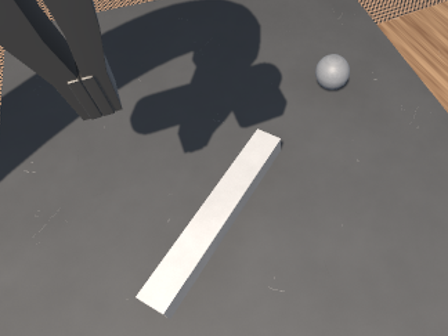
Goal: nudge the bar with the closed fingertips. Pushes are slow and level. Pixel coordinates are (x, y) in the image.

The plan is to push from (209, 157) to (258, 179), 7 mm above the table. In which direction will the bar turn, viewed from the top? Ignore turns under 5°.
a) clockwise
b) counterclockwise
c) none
a
